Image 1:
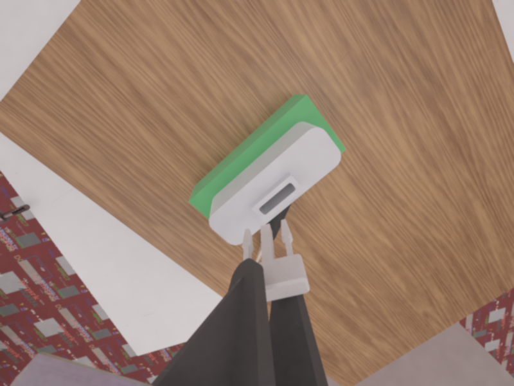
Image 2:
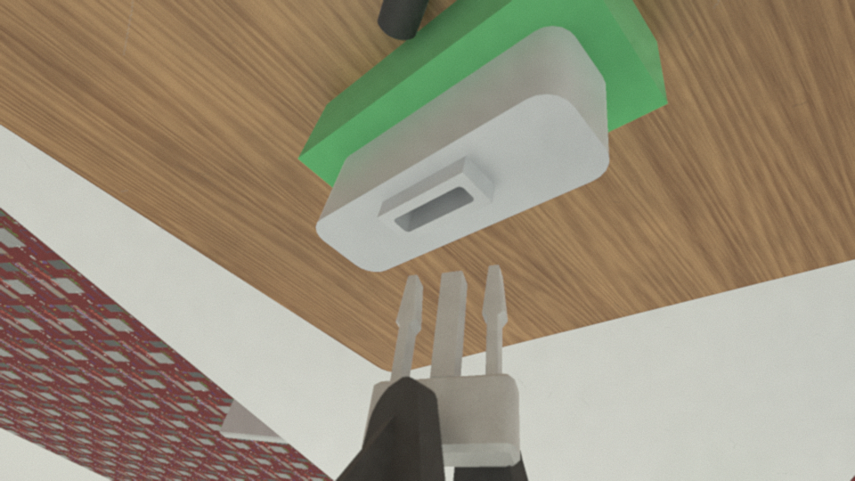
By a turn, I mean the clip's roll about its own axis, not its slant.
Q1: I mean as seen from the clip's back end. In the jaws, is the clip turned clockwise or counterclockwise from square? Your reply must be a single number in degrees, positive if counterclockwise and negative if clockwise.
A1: -32

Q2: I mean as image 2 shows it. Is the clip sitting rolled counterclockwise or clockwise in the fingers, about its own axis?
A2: clockwise

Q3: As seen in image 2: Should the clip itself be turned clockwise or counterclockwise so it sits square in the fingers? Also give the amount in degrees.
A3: 32° counterclockwise
